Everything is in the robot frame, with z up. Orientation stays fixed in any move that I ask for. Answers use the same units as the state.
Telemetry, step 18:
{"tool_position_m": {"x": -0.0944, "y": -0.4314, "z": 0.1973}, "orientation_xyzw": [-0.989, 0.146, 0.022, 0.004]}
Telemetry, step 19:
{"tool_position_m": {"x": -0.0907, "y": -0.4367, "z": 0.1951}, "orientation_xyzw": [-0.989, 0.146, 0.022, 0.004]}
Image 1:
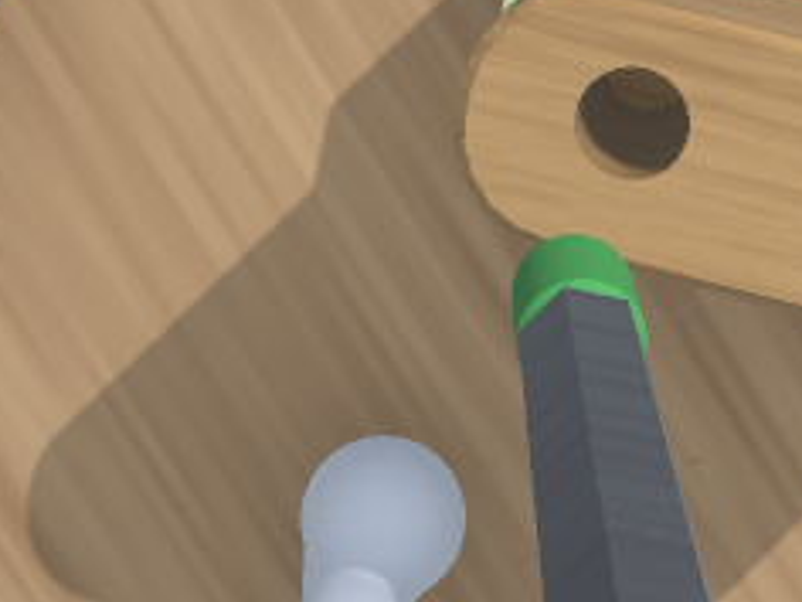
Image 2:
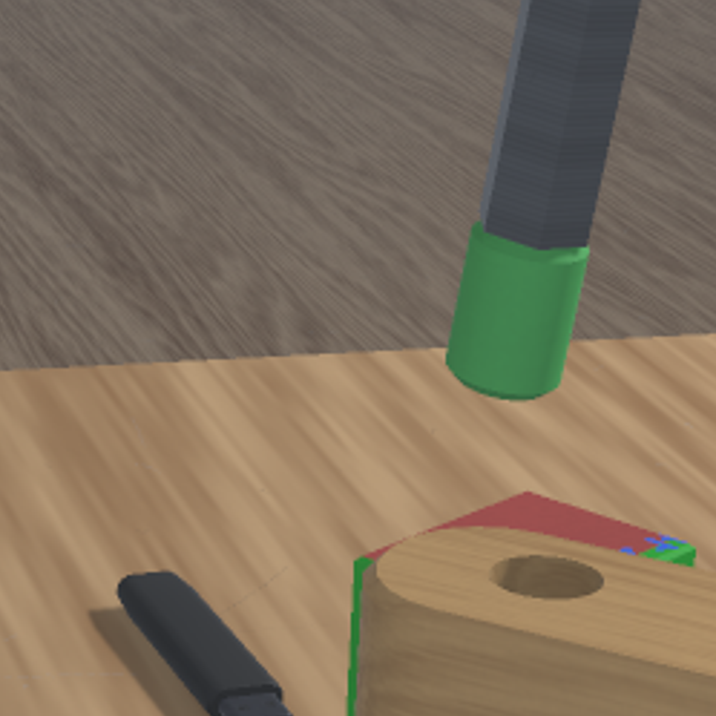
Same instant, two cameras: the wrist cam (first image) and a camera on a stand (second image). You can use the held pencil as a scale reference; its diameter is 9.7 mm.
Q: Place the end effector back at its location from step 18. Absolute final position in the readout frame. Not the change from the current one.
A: {"x": -0.0944, "y": -0.4314, "z": 0.1973}
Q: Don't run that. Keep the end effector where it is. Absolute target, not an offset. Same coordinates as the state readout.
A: {"x": -0.0907, "y": -0.4367, "z": 0.1951}
